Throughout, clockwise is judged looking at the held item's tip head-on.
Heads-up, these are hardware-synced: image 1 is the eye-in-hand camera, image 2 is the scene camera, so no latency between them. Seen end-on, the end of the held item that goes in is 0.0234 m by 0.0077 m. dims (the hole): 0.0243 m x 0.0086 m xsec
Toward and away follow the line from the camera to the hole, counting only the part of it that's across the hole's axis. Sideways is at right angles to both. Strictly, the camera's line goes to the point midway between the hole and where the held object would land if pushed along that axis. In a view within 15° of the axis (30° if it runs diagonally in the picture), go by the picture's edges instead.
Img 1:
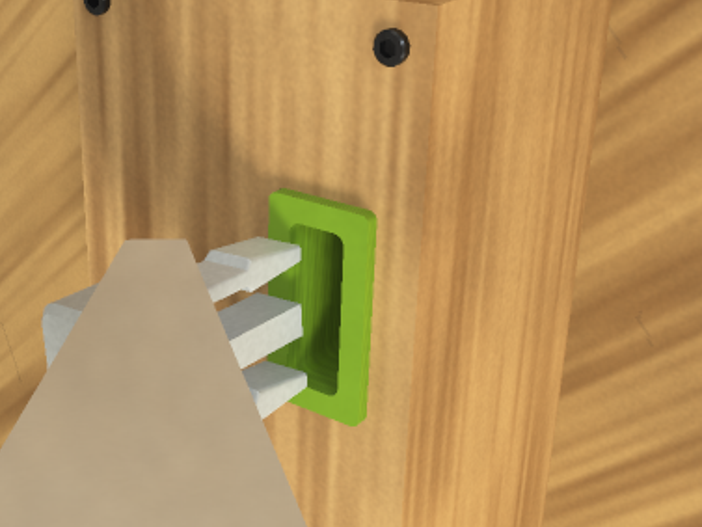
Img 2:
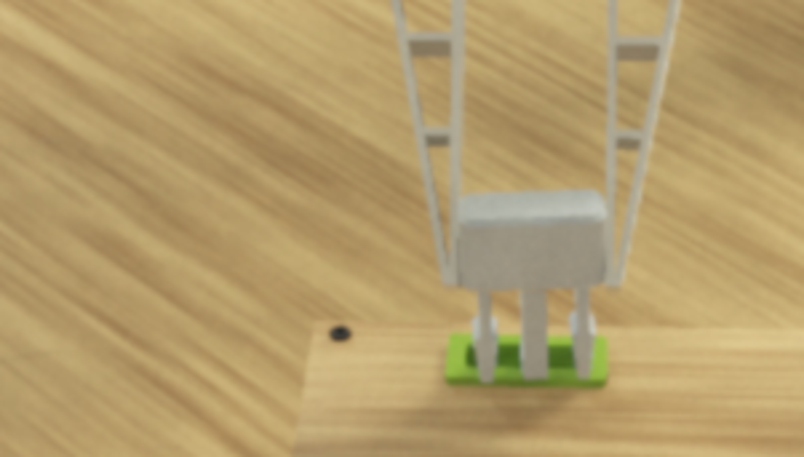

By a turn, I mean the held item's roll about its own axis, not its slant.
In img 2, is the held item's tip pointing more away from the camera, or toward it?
away

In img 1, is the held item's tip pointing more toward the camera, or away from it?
away

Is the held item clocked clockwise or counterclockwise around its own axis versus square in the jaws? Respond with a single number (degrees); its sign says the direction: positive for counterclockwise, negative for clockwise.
-5
